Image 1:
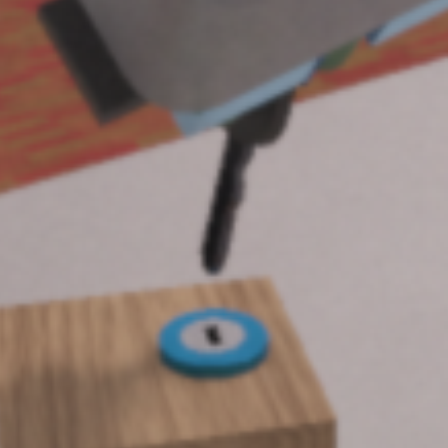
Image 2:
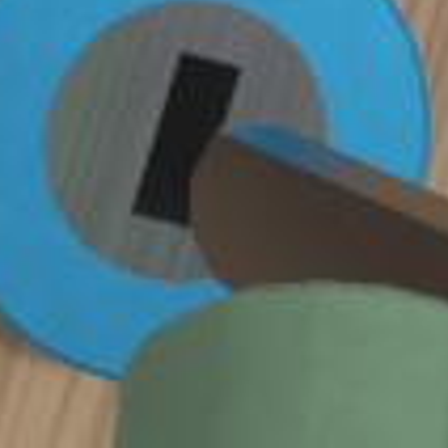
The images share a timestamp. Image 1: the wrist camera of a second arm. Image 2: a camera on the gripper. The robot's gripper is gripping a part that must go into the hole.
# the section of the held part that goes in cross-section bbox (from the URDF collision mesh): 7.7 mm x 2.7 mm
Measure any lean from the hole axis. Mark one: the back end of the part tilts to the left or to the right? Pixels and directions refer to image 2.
right
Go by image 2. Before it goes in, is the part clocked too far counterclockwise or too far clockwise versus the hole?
counterclockwise
